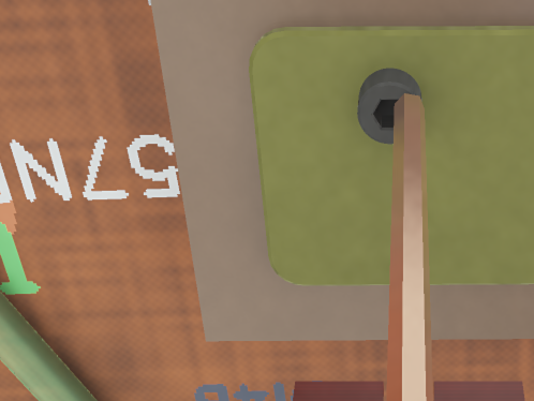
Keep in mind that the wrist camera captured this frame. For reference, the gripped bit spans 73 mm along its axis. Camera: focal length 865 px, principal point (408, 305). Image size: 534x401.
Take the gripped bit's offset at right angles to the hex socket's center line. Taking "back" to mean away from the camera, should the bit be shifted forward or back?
back
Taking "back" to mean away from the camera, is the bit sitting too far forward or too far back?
too far forward
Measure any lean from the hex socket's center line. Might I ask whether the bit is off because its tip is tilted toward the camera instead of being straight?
Yes
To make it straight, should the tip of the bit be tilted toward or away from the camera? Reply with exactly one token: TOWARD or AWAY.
AWAY
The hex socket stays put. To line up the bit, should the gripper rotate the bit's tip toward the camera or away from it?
Rotate the tip 7° away from the camera.
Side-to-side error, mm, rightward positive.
2.8 mm
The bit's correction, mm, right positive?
-2.8 mm
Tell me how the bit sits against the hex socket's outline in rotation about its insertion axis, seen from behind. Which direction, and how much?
Clockwise, 11 degrees
